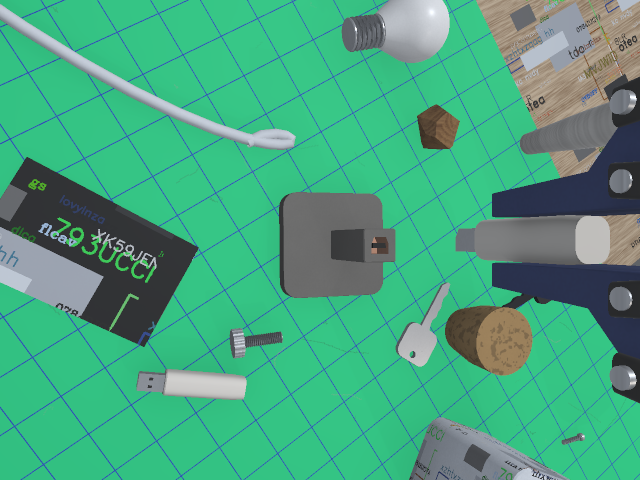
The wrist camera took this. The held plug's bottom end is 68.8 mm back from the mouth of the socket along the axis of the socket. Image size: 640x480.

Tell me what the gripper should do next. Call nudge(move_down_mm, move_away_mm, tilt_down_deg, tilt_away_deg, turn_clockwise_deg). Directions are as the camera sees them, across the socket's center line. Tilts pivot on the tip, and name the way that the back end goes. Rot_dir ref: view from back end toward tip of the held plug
nudge(2.5, 2.7, 0, 0, -1)
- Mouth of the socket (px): (380, 245)
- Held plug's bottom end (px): (465, 239)
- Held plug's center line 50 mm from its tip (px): (591, 239)
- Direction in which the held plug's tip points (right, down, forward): [-0.33, 0.00, 0.94]
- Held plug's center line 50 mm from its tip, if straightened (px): (591, 239)
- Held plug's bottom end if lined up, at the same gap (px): (472, 247)
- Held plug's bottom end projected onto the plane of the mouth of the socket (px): (374, 239)
